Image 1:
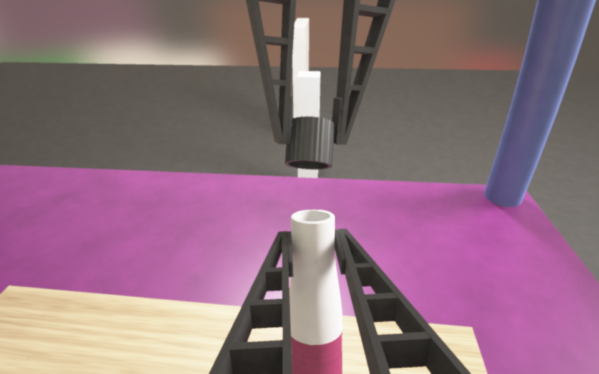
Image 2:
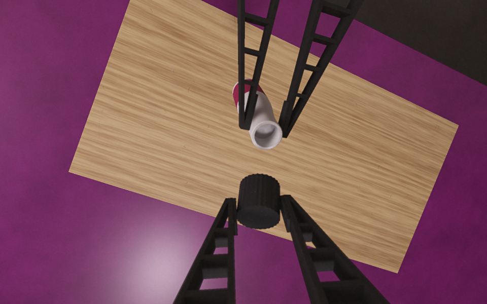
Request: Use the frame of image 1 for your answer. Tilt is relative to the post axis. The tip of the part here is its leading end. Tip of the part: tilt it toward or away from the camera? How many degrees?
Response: Away, 21°
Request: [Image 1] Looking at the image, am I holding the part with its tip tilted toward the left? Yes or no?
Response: Yes
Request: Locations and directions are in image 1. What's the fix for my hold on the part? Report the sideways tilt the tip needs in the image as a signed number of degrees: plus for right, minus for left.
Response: 5°
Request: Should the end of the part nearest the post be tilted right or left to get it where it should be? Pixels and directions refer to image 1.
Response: right
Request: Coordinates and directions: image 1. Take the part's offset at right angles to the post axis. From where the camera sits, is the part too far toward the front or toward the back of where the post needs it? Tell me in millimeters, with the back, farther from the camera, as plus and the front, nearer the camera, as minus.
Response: +23.8 mm
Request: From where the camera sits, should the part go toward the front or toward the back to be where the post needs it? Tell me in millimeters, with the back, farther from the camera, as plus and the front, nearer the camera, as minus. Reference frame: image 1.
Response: -23.8 mm
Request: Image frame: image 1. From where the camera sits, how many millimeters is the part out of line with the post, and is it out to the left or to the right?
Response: 1.2 mm, to the left
